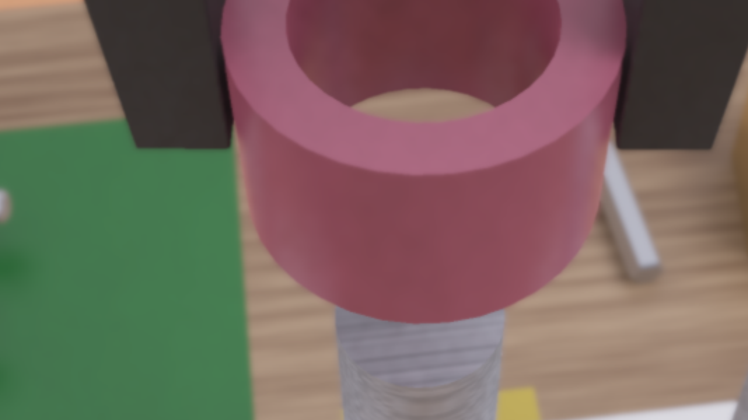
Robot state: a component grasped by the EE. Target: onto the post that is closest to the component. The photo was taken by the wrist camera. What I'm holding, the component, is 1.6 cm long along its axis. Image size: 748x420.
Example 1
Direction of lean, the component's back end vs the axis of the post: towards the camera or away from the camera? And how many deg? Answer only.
0°
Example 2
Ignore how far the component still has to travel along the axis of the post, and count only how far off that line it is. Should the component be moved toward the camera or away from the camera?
toward the camera
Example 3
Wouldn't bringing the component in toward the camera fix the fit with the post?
Yes
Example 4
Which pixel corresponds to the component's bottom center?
(422, 178)
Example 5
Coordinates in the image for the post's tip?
(419, 314)
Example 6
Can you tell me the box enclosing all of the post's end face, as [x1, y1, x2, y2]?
[334, 245, 504, 387]
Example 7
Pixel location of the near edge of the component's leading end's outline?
(422, 326)
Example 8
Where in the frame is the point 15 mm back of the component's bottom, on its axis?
(423, 31)
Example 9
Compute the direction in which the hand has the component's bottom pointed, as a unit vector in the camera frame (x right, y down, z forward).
[0.01, 0.59, 0.80]
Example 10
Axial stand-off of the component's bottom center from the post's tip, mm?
15 mm
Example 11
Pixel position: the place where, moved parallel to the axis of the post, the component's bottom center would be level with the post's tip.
(422, 295)
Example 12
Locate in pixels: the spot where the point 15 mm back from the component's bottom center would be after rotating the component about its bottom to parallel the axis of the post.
(423, 31)
